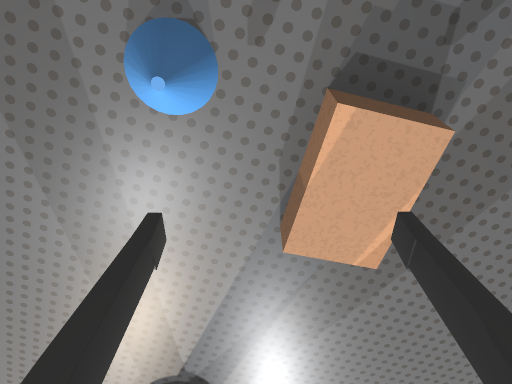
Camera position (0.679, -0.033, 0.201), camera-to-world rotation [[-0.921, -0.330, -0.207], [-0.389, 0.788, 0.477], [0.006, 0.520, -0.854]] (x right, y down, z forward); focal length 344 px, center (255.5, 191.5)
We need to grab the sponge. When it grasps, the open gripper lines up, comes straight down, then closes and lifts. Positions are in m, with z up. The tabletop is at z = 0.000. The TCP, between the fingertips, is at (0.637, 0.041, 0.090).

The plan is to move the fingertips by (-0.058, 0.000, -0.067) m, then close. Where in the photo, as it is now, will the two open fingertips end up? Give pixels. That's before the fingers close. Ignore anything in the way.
(282, 189) and (435, 188)

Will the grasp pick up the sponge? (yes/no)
yes
